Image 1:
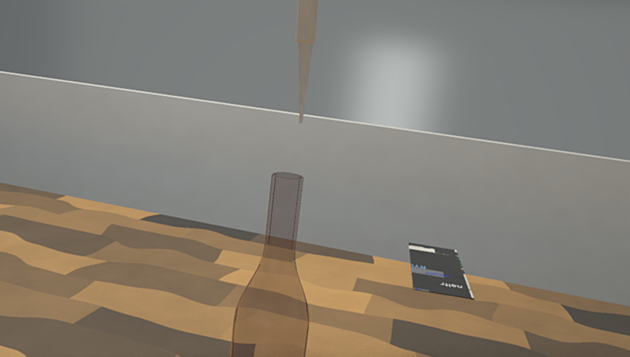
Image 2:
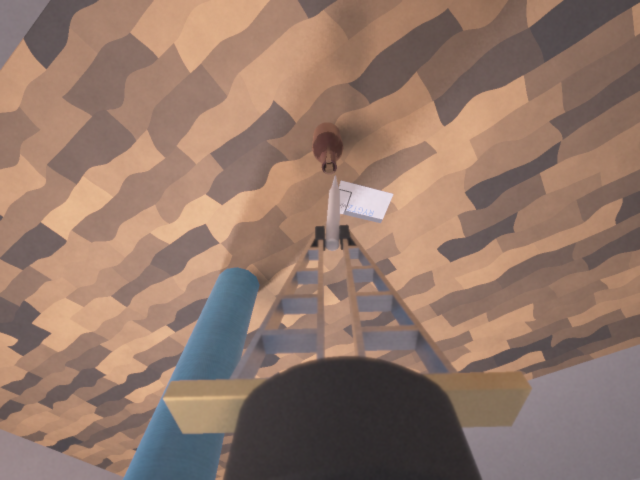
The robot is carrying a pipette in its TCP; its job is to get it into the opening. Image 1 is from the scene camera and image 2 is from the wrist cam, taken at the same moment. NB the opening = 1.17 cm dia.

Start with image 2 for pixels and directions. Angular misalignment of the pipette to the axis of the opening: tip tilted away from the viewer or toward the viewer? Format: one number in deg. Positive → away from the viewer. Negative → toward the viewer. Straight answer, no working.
-1

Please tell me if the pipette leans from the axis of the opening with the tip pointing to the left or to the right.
right

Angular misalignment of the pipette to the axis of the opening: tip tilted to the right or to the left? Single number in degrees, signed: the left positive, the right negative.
-4
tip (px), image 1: [300, 123]
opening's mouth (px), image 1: [287, 175]
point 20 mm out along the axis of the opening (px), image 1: [292, 133]
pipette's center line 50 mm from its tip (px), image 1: [307, 9]
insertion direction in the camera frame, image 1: [-0.12, 0.97, 0.20]
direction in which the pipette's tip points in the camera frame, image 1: [-0.06, 0.98, 0.18]
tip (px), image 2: [335, 176]
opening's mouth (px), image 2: [329, 167]
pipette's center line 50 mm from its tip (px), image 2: [334, 199]
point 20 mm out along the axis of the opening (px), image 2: [329, 174]
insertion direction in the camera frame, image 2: [0.00, -0.53, 0.85]
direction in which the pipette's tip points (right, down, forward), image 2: [0.06, -0.55, 0.83]
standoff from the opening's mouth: 25.9 mm
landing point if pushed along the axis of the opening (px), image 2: [334, 167]
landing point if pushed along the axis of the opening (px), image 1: [294, 178]
